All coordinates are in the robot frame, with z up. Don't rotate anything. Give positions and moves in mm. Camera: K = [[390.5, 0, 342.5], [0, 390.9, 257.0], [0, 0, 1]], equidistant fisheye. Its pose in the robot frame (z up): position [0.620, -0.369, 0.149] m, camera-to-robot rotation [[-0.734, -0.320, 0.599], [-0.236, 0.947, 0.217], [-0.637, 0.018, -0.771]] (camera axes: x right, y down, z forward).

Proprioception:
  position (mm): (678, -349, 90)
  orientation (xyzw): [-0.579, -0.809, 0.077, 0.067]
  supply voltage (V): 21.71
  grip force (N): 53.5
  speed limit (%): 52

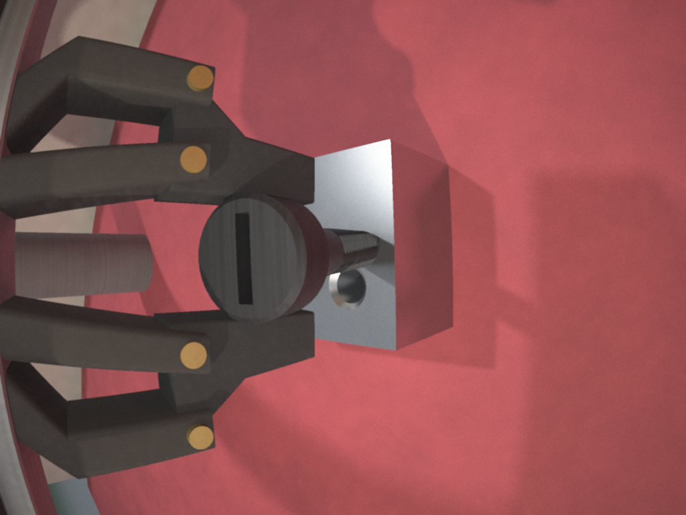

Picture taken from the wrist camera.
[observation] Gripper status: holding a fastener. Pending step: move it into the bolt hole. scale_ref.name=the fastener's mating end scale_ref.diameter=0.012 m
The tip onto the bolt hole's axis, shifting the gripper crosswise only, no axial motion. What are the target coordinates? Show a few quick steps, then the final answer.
Now at (678, -349, 90)
Move by (4, 15, 0)
x: 678 + 4 = 682
y: -349 + 15 = -334
z: 90 + 0 = 90
Answer: (682, -334, 90)
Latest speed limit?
52%
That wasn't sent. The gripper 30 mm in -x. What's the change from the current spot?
(-30, 0, 0)
